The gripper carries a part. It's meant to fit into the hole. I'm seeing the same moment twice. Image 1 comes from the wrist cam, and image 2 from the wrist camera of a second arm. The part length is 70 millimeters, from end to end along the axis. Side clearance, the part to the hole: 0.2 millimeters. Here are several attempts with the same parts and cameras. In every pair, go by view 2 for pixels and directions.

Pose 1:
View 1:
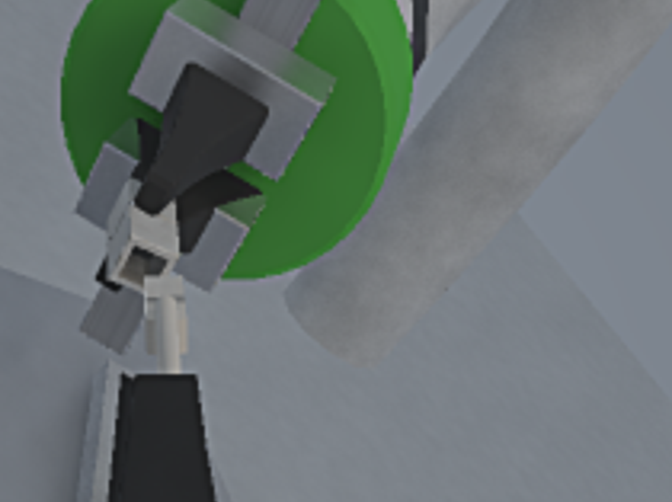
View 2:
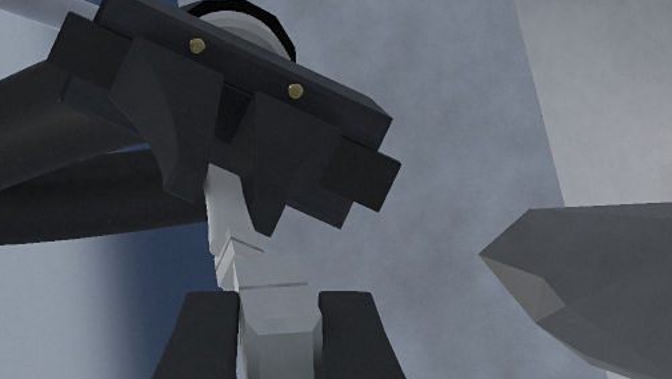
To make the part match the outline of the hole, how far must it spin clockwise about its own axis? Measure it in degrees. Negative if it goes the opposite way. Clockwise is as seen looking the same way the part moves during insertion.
+27.1

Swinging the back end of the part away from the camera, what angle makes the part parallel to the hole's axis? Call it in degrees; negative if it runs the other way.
0.0

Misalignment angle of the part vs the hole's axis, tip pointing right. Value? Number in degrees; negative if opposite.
+0.3

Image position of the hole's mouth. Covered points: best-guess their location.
(265, 287)

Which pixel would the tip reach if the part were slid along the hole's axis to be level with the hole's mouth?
(249, 302)

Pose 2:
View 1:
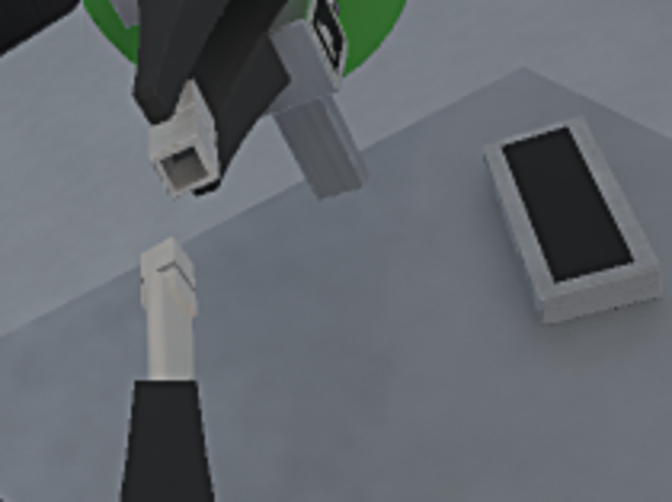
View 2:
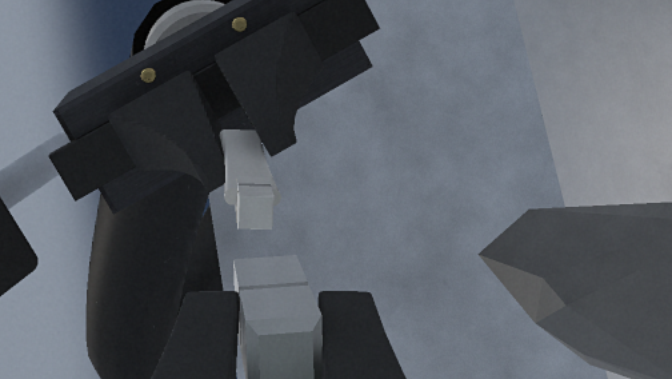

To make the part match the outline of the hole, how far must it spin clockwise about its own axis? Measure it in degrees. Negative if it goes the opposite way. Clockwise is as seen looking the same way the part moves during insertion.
+4.9

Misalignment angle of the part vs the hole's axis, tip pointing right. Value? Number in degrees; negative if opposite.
-1.9

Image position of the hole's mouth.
(265, 287)

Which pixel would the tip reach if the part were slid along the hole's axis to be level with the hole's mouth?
(271, 258)

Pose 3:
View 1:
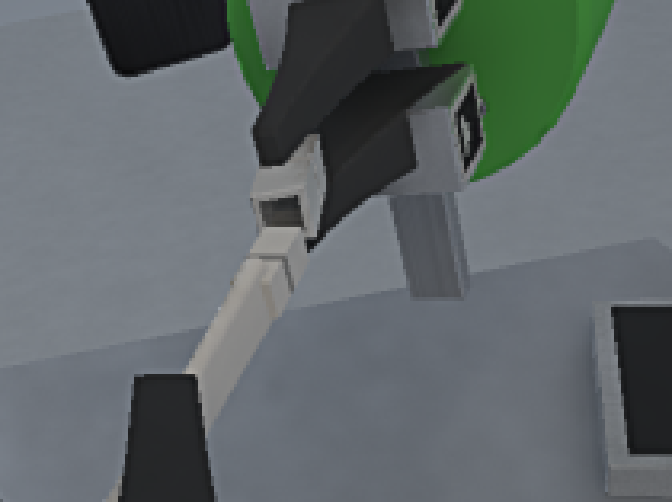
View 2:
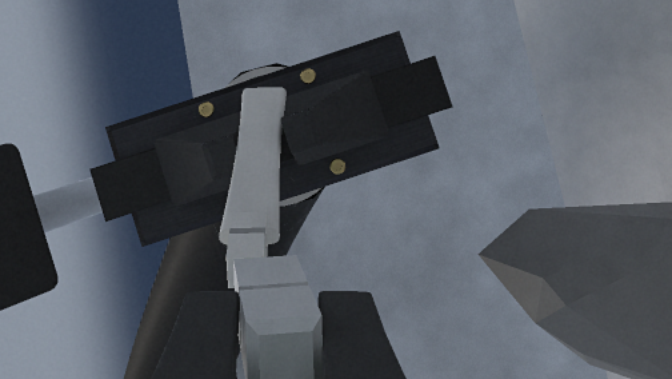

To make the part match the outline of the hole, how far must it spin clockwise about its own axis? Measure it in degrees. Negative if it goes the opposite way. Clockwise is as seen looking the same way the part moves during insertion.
-1.0

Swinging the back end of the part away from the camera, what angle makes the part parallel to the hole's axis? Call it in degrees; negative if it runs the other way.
+13.5

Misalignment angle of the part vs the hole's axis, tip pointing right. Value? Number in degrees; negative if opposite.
-11.2

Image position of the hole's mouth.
(265, 287)

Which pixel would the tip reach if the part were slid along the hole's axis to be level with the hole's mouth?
(253, 307)

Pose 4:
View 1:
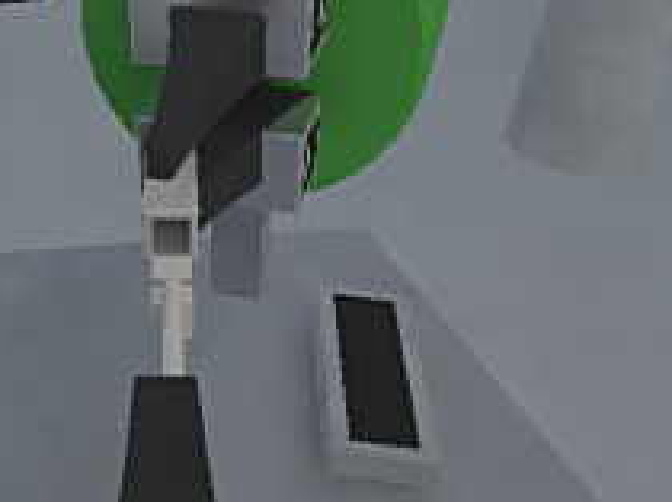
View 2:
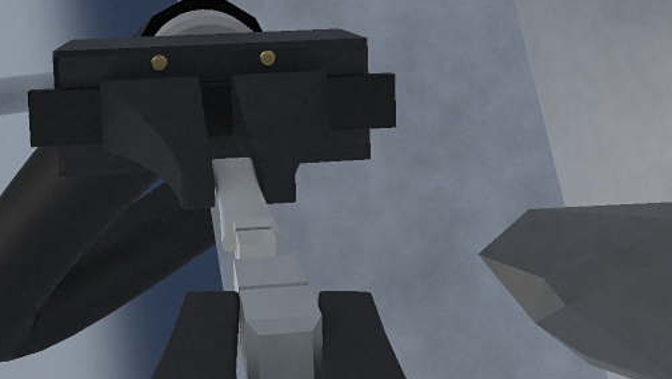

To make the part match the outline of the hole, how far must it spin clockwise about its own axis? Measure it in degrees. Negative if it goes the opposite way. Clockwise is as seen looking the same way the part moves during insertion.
0.0

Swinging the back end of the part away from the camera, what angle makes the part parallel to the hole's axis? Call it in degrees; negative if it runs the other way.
0.0

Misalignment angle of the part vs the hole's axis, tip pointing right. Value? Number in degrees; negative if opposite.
0.0

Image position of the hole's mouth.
(265, 287)

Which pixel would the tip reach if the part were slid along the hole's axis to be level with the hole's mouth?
(265, 287)

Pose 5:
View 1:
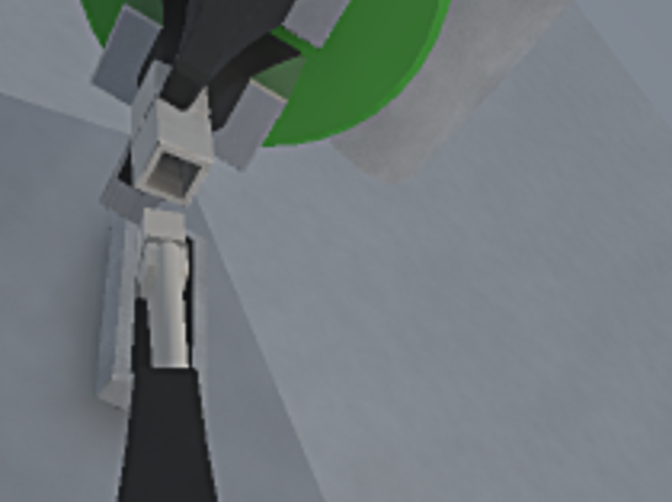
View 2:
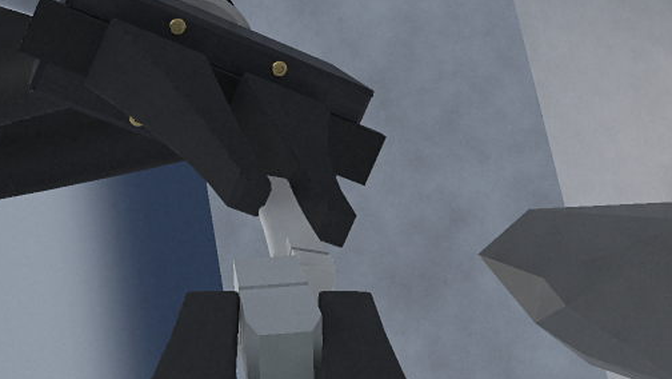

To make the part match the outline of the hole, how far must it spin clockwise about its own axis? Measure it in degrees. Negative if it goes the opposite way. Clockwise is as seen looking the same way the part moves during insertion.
+12.8

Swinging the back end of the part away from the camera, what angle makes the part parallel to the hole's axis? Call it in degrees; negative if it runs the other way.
-1.0

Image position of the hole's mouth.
(265, 287)

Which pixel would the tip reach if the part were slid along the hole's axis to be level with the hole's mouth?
(316, 291)
